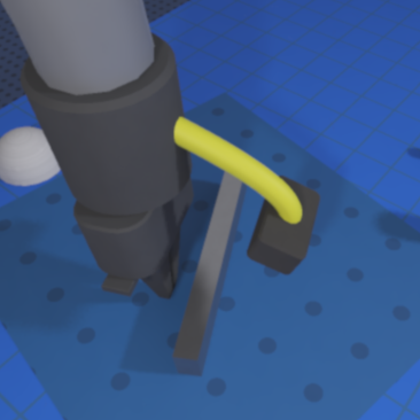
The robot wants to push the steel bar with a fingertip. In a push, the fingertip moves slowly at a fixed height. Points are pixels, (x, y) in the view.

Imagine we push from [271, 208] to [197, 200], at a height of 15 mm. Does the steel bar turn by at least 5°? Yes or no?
Yes
